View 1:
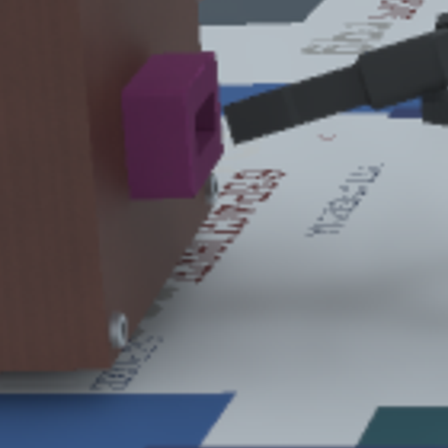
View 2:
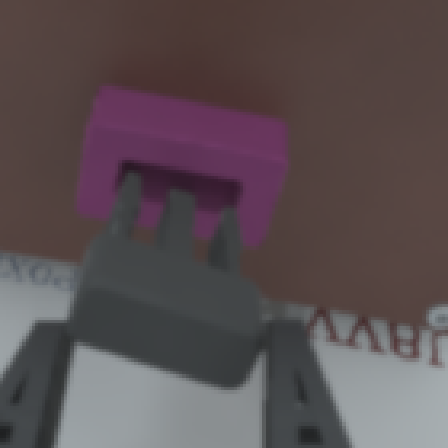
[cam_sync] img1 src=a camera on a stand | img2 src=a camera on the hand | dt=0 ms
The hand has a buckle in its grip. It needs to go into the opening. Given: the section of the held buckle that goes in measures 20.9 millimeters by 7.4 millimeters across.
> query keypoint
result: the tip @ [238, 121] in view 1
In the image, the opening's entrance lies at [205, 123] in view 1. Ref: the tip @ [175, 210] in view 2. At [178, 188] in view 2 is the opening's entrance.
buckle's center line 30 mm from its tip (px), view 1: [395, 73]
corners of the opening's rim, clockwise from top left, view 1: [213, 89], [216, 130], [197, 158], [194, 115]
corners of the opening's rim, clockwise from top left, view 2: [119, 158], [245, 182], [235, 217], [113, 194]
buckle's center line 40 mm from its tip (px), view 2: [164, 338]
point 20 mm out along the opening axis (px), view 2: [168, 267]
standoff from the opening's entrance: 6.1 mm
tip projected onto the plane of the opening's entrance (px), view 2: [178, 188]
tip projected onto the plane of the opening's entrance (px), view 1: [205, 123]

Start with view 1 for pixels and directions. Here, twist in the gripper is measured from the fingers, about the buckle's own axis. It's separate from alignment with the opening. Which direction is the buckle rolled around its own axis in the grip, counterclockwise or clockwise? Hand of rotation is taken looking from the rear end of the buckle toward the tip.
clockwise

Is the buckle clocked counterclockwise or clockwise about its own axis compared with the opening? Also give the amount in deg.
clockwise, 9 degrees

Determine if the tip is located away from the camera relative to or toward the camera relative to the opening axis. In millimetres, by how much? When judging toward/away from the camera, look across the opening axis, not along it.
0.0 mm

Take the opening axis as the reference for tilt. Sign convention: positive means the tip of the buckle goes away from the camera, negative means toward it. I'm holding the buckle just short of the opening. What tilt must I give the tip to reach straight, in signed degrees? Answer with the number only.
-4

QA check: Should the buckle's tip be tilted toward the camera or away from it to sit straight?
The tip should be tilted 4° toward the camera.
